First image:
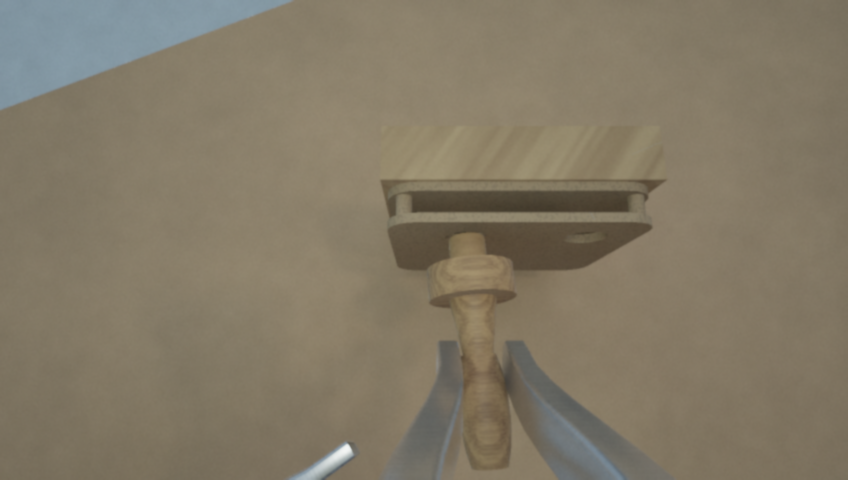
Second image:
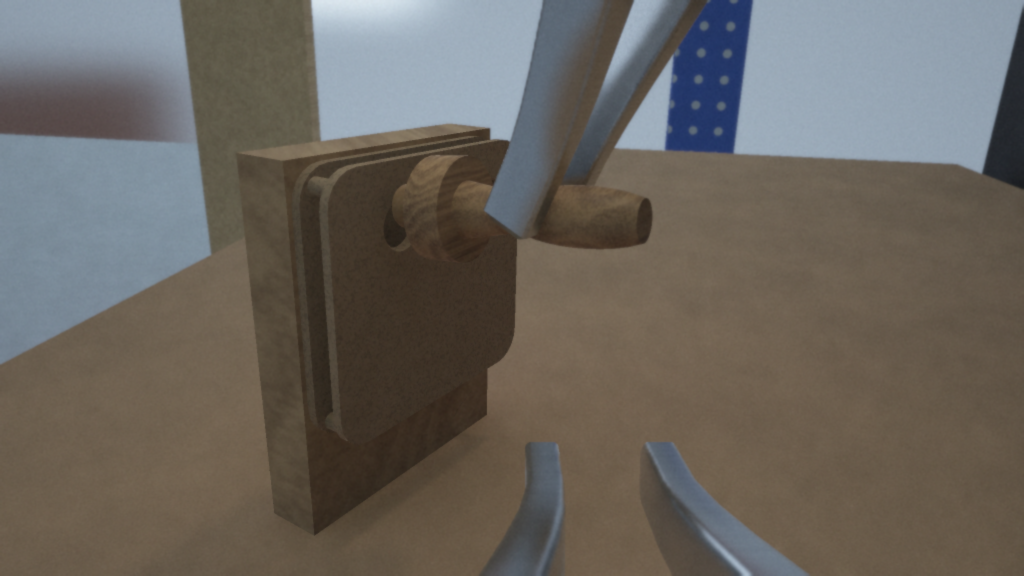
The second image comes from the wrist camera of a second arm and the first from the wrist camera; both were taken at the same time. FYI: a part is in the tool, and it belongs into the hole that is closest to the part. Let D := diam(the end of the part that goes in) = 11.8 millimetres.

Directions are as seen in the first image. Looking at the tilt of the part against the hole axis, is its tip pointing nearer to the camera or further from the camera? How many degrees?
further, 5 deg

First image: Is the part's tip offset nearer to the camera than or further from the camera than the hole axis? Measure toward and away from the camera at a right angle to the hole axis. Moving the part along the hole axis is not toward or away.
nearer
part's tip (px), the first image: (466, 238)
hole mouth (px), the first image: (466, 237)
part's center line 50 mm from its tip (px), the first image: (483, 400)
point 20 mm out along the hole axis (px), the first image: (467, 296)
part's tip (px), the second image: (405, 205)
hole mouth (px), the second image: (402, 225)
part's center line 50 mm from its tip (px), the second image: (573, 216)
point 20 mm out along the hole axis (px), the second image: (459, 237)
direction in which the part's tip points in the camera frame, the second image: [-0.87, -0.10, 0.49]
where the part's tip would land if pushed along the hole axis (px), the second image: (400, 204)
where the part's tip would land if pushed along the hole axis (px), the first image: (466, 233)

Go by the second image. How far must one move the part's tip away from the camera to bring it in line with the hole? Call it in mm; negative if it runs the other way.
2.4

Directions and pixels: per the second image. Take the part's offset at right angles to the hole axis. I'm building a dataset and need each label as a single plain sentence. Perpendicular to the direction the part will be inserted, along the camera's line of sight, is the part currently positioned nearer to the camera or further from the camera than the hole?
It is positioned nearer to the camera.
